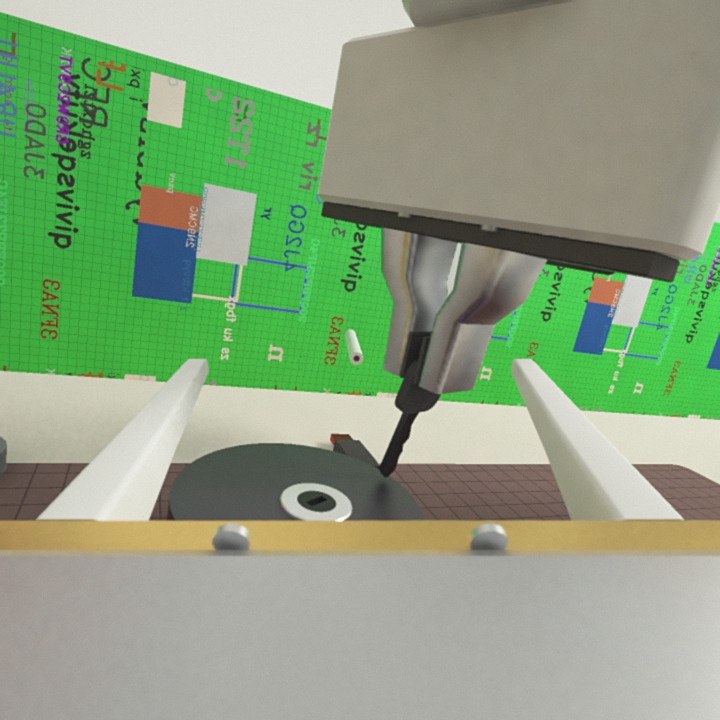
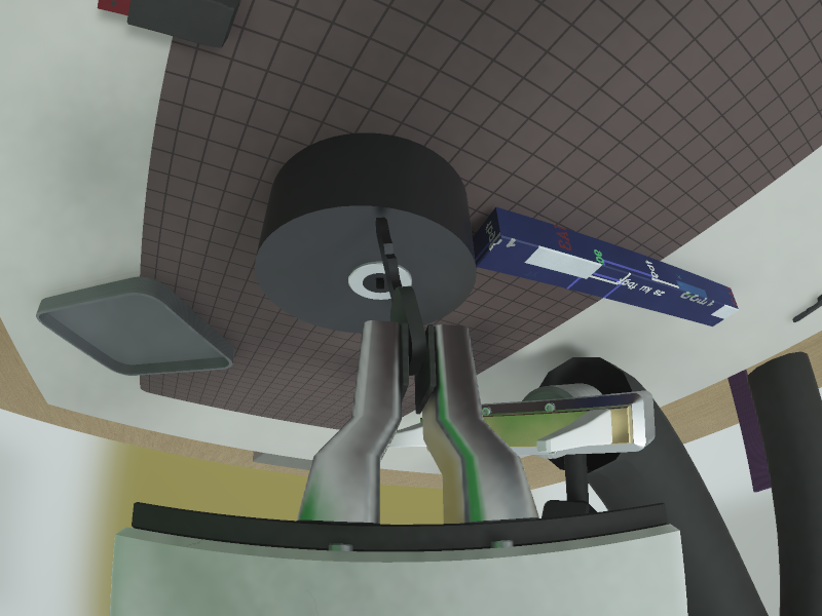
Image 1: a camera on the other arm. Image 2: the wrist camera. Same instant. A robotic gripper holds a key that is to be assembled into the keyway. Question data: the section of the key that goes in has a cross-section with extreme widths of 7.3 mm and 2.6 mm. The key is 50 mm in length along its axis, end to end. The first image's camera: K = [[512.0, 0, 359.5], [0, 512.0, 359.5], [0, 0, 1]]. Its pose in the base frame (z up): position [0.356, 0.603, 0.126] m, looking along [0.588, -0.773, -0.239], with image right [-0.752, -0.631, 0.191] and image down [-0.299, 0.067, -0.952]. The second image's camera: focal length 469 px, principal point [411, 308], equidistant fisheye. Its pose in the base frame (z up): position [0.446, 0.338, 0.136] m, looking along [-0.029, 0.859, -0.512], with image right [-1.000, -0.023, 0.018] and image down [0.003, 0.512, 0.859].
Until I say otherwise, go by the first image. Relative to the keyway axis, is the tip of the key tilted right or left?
left
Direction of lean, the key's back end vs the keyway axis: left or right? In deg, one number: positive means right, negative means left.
9
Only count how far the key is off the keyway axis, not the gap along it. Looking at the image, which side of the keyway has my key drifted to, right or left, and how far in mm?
Right, 21.7 mm
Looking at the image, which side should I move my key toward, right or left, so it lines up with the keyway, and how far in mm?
Left, 21.7 mm
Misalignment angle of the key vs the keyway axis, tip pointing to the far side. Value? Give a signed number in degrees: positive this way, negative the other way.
7
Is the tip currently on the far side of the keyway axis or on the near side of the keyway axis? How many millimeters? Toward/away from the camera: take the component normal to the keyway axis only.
far side, 29.1 mm
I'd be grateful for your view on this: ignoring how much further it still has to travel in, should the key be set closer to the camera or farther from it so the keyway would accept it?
closer
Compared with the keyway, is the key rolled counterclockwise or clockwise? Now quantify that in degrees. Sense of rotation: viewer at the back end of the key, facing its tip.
clockwise, 7 deg
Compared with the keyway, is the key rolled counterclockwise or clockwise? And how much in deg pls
clockwise, 7 deg
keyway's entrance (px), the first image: [316, 501]
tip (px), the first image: [384, 475]
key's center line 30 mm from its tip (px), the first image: [413, 409]
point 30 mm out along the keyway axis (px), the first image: [332, 417]
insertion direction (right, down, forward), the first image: [-0.19, 0.95, 0.24]
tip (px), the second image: [380, 219]
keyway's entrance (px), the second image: [380, 283]
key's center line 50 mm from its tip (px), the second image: [415, 365]
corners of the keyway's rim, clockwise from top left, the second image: [375, 277], [383, 277], [384, 288], [376, 288]
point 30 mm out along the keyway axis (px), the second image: [378, 355]
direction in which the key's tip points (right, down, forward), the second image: [-0.21, -0.85, 0.48]
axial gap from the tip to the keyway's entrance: 0.4 mm
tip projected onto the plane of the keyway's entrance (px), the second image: [380, 218]
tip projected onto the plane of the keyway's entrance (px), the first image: [384, 476]
